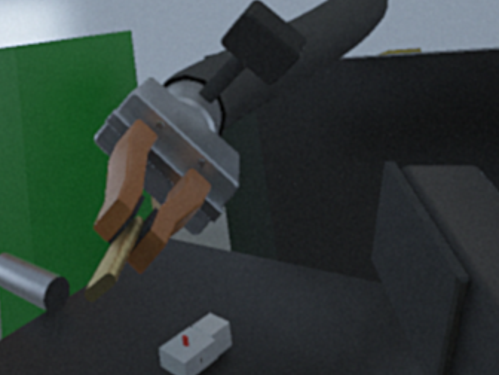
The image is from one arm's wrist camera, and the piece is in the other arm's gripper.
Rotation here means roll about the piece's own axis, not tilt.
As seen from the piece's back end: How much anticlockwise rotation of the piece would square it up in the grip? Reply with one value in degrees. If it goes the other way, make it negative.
-10
